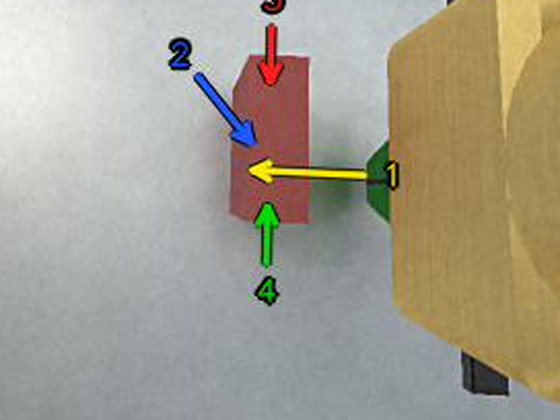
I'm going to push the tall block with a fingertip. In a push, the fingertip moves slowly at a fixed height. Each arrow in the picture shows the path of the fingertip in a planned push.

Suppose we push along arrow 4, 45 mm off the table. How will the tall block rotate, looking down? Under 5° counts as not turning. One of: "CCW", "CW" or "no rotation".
no rotation
